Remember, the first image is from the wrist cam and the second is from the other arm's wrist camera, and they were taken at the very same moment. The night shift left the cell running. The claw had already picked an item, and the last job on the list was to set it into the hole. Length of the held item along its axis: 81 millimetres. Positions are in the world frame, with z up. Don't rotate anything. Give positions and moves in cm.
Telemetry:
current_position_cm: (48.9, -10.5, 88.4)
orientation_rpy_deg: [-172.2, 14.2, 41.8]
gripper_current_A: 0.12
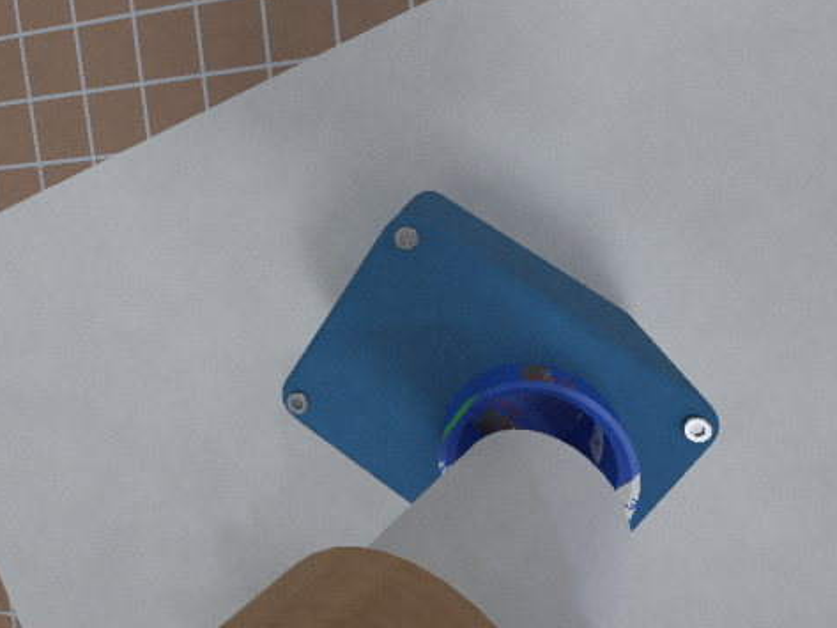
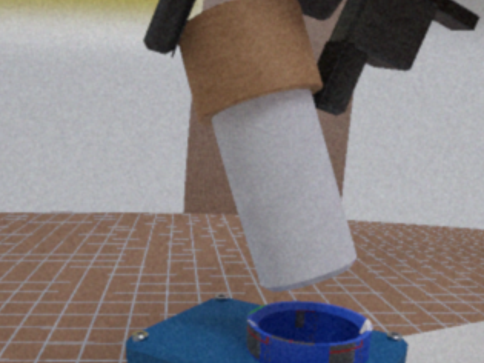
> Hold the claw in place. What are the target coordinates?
(48.9, -10.5, 88.4)
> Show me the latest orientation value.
[-172.2, 14.2, 41.8]
